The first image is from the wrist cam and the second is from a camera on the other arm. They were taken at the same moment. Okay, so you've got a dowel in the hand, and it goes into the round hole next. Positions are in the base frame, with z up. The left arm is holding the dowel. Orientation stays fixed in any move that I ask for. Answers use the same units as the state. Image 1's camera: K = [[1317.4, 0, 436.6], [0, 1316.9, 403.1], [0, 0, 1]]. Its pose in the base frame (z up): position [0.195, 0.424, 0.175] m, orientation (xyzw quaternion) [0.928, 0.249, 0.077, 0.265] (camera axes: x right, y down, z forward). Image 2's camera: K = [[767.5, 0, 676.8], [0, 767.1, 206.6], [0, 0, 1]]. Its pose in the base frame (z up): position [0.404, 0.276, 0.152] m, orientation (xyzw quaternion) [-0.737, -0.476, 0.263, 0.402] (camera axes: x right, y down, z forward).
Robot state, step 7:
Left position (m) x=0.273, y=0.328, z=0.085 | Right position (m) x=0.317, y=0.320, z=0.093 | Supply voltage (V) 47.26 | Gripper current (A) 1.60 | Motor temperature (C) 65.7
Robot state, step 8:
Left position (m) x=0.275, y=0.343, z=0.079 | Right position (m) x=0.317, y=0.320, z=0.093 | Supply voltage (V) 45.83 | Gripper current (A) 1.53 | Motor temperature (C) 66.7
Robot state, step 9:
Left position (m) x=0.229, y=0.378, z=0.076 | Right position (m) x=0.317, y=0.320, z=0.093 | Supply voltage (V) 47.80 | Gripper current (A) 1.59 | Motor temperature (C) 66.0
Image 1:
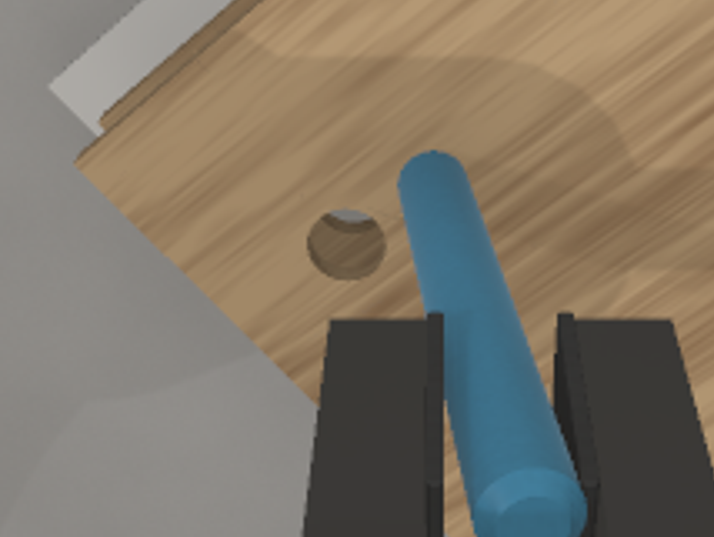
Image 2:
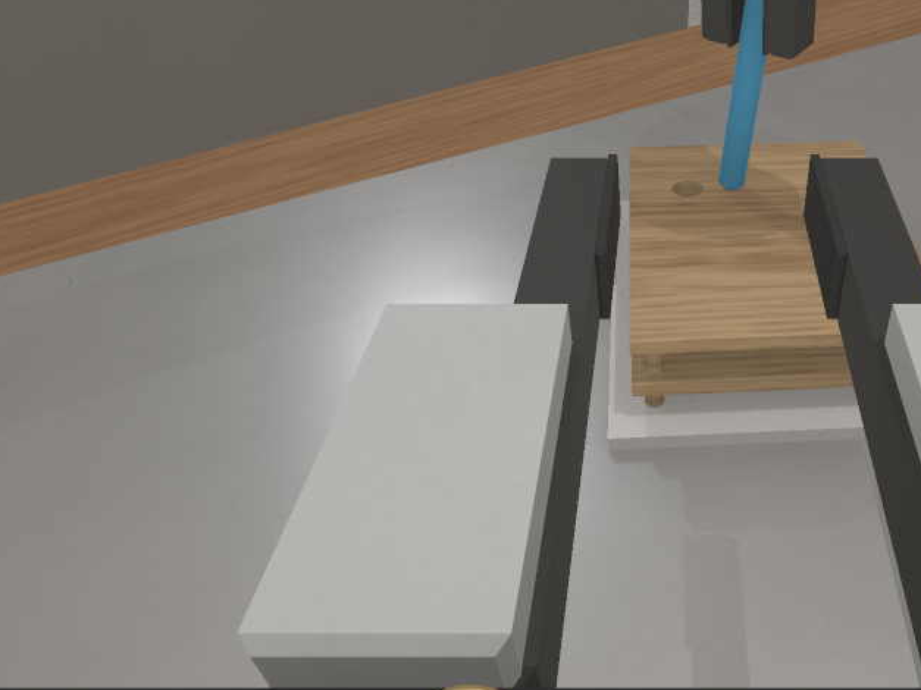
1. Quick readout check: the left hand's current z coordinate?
0.076 m
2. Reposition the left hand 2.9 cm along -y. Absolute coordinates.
x=0.229, y=0.349, z=0.076
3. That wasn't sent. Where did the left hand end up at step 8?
x=0.275, y=0.343, z=0.079
